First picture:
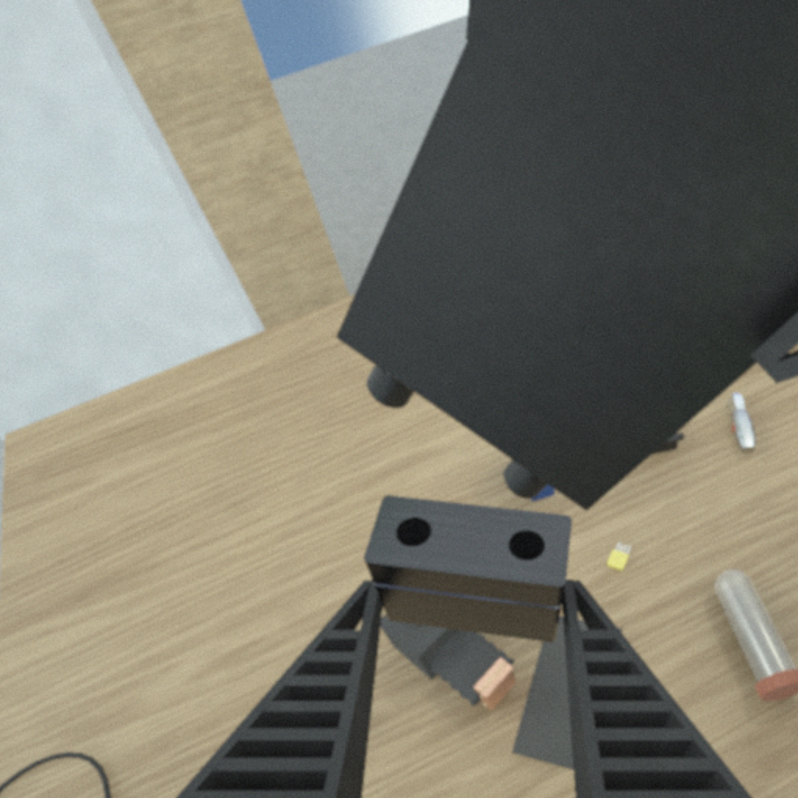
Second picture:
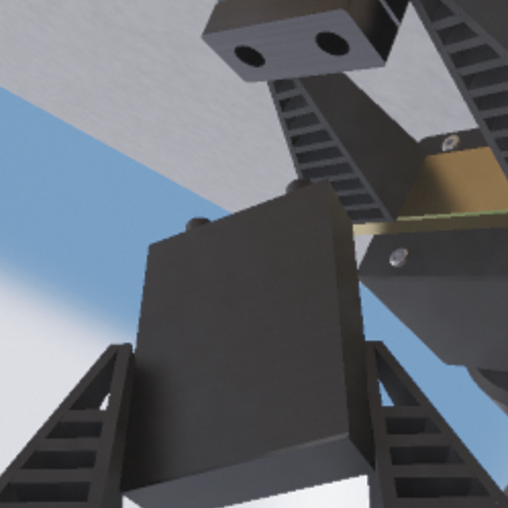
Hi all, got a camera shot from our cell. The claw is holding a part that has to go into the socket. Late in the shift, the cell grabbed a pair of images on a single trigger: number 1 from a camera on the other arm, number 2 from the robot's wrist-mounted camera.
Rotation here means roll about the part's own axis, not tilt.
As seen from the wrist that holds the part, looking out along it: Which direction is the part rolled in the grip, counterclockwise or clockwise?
Counterclockwise
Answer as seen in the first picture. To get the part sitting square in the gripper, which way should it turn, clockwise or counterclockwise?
Clockwise
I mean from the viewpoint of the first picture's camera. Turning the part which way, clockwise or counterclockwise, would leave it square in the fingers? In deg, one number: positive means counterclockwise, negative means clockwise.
-25.4
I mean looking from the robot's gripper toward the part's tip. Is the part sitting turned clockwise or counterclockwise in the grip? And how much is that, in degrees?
Counterclockwise, 25.4°
